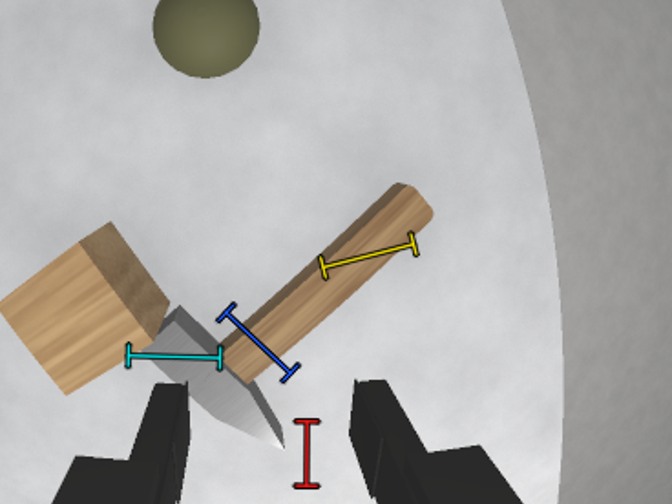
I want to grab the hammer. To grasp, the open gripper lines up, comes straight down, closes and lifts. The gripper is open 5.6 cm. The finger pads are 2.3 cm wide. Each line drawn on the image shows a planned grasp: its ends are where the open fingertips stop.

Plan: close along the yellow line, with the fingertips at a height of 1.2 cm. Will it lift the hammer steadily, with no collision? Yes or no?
No
